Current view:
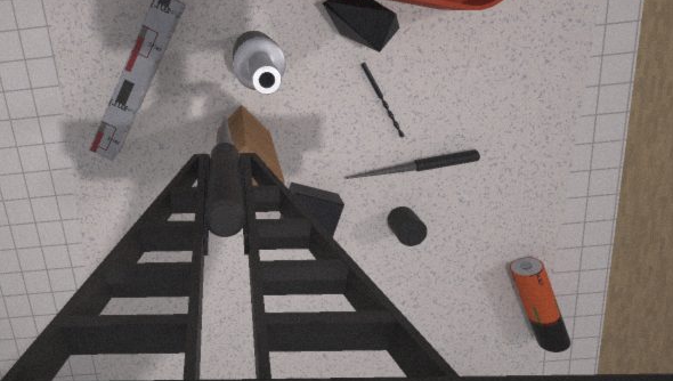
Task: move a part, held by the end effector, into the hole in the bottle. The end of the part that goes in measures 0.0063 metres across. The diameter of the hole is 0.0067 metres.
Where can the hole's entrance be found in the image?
(266, 80)

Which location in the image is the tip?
(224, 117)

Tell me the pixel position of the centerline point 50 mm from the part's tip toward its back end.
(224, 157)

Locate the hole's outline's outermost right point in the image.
(275, 80)

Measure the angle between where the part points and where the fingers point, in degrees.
18 degrees

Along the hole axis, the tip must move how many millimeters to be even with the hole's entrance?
Can't tell exactly from nearly end-on: probably 0 to 15 mm. A look from the side would help.

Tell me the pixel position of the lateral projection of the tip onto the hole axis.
(268, 84)

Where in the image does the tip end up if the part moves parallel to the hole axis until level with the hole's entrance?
(225, 112)

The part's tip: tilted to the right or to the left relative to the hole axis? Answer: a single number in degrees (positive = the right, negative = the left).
-1

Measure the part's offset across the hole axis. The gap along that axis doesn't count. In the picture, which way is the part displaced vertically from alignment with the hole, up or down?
Down

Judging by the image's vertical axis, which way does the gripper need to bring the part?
Up

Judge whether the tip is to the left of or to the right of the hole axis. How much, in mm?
left, 16.7 mm

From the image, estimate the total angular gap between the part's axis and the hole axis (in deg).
1 degree
